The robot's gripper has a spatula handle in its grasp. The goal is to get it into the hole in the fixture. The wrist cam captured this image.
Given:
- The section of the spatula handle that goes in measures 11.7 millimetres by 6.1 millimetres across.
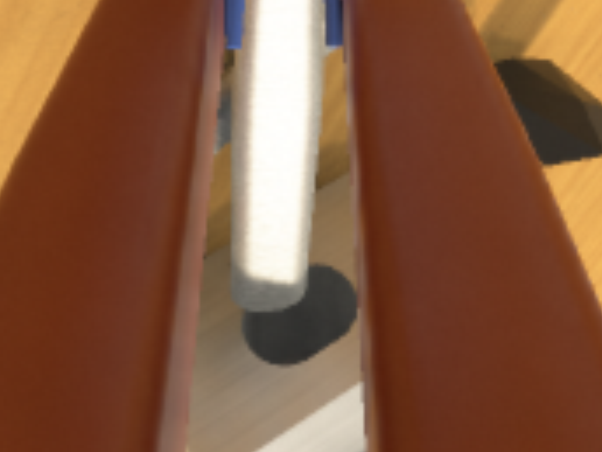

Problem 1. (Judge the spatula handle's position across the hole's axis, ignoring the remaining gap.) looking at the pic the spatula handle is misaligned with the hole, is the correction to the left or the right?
to the right

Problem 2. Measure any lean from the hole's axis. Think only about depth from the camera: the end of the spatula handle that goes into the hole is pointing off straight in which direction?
Toward the camera

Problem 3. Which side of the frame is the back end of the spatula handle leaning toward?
Right

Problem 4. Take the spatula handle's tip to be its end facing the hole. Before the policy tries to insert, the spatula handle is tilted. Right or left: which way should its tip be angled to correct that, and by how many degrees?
Right, 2 degrees

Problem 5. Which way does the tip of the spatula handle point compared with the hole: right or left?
Left

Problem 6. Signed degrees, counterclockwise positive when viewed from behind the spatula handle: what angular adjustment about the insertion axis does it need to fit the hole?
+27

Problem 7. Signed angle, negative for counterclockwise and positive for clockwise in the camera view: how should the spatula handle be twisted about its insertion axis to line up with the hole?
-27°
